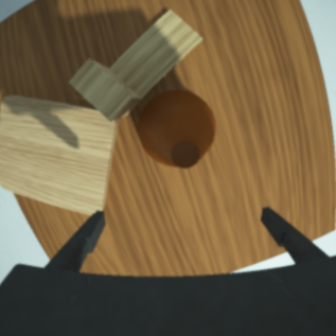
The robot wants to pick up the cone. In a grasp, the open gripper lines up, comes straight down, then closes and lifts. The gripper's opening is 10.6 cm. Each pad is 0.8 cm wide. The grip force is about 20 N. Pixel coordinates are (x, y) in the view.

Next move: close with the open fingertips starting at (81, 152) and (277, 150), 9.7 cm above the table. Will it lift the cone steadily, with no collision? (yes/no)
yes
